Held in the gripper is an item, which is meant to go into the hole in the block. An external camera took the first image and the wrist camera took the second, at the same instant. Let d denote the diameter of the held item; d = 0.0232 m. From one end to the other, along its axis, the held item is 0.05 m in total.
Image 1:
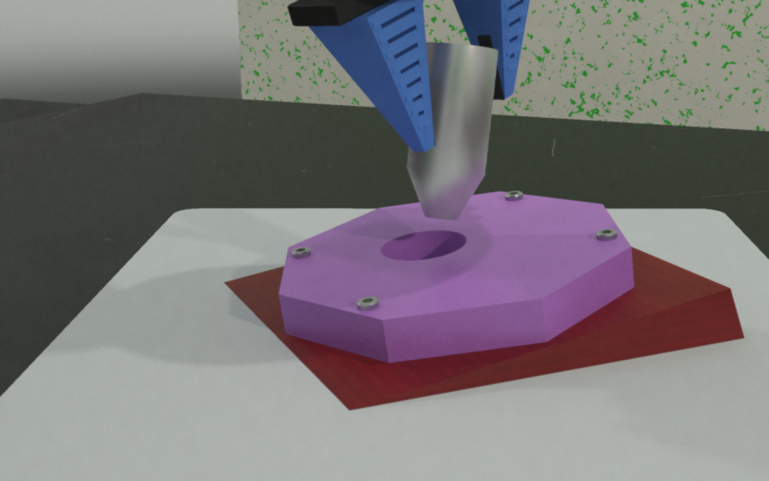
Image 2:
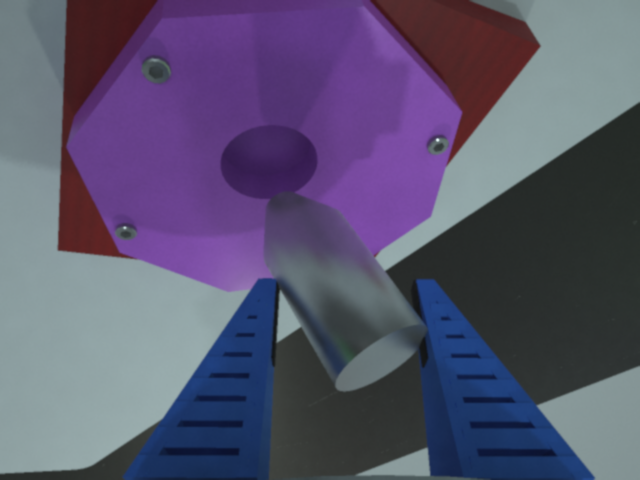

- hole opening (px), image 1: [423, 244]
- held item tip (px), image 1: [440, 218]
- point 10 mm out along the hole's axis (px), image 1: [419, 213]
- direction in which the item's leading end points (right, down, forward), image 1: [-0.10, 0.99, 0.09]
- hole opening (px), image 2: [269, 165]
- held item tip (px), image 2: [281, 204]
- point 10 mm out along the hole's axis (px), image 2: [273, 190]
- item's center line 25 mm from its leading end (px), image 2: [325, 272]
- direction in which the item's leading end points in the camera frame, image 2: [-0.47, -0.69, 0.54]
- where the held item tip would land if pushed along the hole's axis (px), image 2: [278, 182]
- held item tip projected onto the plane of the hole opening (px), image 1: [444, 245]
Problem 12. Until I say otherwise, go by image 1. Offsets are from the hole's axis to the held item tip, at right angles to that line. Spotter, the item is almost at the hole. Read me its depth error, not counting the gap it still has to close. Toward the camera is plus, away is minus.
+3 mm
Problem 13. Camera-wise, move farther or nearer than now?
Farther
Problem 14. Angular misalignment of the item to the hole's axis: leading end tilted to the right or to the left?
left
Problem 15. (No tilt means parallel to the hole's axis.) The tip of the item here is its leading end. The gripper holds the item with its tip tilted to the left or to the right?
The tip is tilted to the left.
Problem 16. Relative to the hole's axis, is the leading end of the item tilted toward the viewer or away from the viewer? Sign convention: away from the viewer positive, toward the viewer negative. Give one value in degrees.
-13
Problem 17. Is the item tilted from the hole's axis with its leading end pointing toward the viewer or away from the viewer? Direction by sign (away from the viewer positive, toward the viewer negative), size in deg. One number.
-13
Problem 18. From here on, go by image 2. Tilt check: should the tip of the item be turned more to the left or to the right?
right
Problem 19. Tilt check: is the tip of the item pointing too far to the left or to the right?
left
